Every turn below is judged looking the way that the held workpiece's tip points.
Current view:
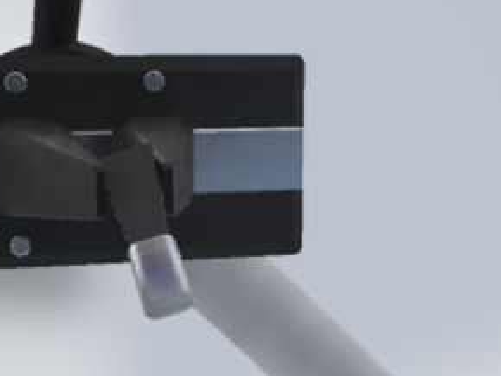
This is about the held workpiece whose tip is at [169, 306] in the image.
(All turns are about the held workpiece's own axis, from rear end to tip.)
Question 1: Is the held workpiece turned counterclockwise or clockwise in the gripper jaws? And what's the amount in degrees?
Clockwise, 18.5 degrees
